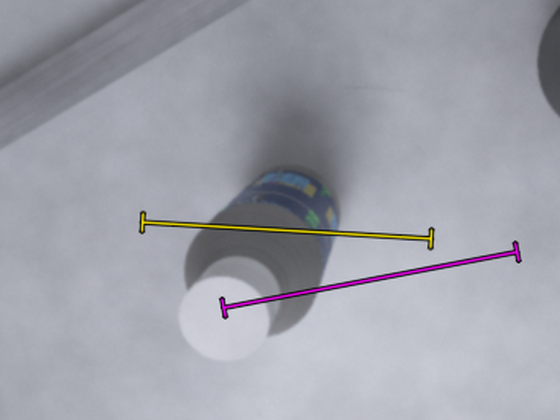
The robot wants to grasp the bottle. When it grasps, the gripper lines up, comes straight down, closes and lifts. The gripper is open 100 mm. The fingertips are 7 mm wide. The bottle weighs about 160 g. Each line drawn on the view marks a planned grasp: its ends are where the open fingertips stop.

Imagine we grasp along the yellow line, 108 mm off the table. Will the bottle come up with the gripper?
No
